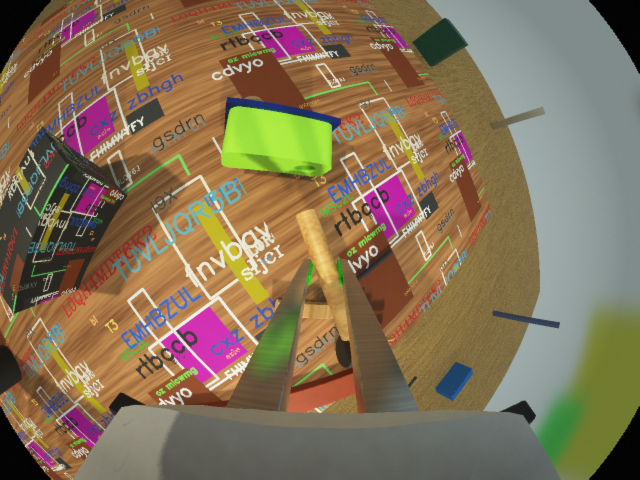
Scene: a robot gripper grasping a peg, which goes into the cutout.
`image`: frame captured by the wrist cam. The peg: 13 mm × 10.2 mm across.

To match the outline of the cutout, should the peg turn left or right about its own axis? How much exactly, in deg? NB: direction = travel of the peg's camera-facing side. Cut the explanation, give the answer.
Right, 25°
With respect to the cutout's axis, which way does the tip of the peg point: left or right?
Left
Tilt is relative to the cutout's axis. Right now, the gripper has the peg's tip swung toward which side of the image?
Left
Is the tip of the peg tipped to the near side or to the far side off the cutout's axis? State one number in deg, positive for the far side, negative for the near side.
6
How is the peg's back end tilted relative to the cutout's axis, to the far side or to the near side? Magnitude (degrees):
Near side, 6°
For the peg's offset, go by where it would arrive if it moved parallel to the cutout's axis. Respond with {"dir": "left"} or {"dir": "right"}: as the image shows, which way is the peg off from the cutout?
{"dir": "right"}
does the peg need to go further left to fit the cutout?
yes
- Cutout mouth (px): [304, 169]
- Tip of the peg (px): [305, 213]
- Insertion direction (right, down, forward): [0.03, -1.00, 0.02]
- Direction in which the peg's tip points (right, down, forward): [-0.35, -0.93, 0.09]
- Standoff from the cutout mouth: 29.7 mm
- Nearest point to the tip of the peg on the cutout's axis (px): [302, 214]
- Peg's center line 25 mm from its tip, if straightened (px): [304, 254]
